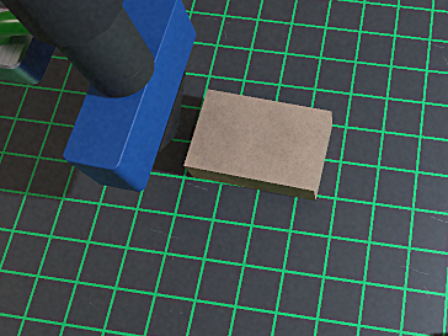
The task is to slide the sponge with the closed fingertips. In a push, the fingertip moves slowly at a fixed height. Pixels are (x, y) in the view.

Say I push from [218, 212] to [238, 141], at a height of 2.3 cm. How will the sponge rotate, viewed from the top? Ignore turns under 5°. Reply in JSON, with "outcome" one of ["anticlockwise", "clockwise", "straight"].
{"outcome": "clockwise"}
